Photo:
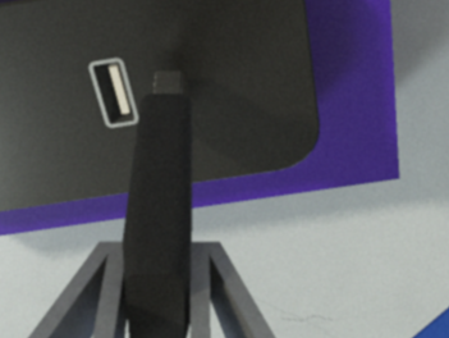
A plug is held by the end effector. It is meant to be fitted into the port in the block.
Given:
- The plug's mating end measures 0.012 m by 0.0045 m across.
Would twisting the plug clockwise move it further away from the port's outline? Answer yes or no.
Yes
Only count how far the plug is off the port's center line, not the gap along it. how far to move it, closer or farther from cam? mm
farther, 2.5 mm
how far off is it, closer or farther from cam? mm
closer, 2.5 mm
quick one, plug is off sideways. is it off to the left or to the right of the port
to the right
